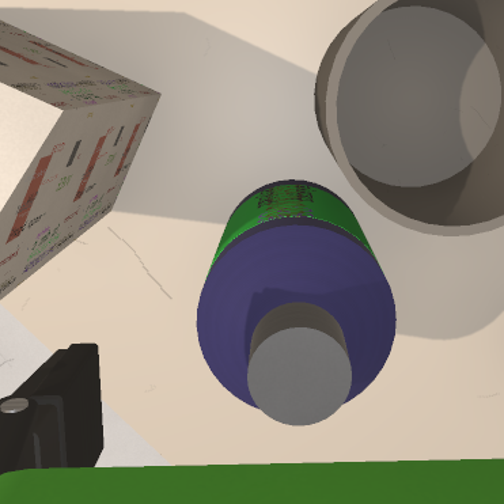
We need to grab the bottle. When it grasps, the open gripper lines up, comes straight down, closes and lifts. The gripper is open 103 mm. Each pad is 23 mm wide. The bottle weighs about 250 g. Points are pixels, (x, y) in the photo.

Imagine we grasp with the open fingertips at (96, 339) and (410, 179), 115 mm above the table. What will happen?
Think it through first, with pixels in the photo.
Way in: clear.
Between the pads: nothing. They close 5 mm to the side of it.
Answer: The fingers miss it, and close on air.
